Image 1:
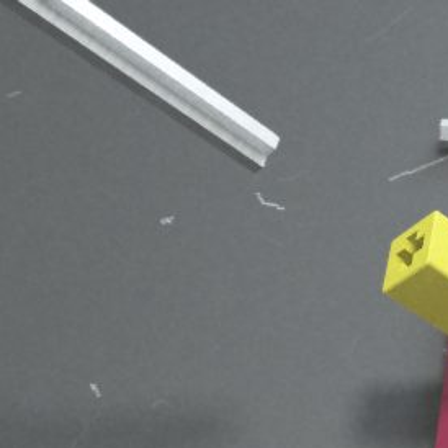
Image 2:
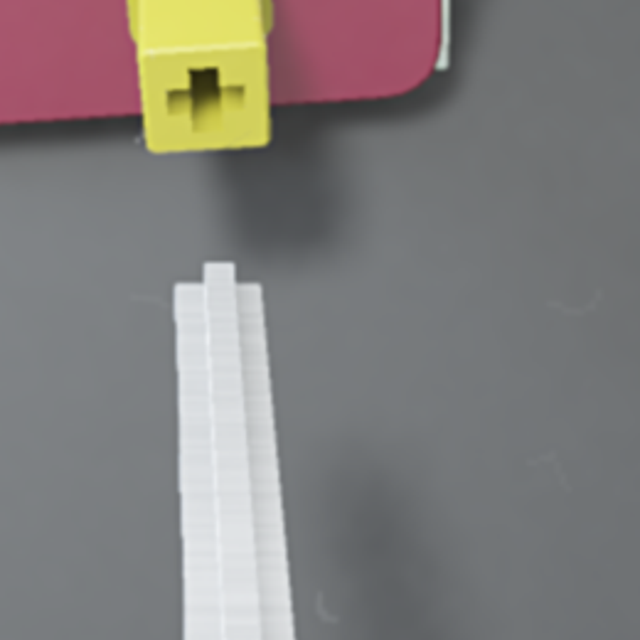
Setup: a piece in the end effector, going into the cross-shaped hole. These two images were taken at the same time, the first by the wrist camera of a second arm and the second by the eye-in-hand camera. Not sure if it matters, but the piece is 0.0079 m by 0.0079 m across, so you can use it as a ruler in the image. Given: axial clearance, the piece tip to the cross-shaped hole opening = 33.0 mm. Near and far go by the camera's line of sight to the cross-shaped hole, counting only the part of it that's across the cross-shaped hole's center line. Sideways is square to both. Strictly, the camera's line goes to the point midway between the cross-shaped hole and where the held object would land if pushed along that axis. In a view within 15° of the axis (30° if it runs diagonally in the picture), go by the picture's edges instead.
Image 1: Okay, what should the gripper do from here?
Twist the piece 5° counterclockwise, as seen from its tail end. Then slide it straight in.
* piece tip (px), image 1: x=265, y=154
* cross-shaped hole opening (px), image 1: x=408, y=251
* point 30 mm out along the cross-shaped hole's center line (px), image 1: x=280, y=162
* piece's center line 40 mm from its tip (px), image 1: x=47, y=3
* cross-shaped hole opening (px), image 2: x=205, y=100
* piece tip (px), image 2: x=217, y=295
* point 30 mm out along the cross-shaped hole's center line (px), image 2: x=216, y=271
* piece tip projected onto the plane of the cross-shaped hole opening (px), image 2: x=206, y=103
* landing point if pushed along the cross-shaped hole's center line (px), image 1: x=407, y=252
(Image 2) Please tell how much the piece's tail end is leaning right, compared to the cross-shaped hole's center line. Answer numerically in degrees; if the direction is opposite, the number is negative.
0
